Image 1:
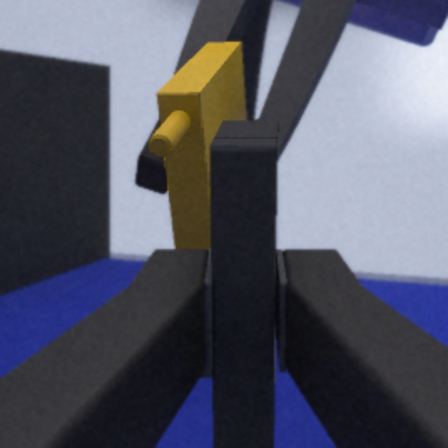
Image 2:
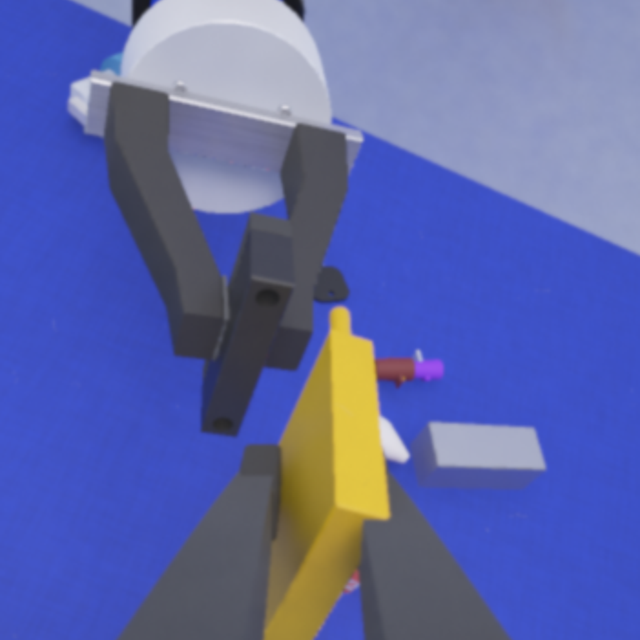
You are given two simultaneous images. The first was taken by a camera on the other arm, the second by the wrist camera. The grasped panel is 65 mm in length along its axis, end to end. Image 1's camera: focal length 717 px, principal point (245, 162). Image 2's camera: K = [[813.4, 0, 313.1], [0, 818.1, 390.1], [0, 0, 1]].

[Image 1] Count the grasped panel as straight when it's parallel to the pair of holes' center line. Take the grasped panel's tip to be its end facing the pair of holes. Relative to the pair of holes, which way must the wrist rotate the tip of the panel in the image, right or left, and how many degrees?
Right, 4 degrees
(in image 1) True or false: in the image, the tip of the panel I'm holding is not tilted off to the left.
False
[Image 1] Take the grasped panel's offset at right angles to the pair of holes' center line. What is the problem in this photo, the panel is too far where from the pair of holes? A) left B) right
A
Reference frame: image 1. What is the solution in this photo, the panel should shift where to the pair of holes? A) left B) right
B
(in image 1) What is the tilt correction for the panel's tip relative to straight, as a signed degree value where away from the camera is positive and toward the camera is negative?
-10°
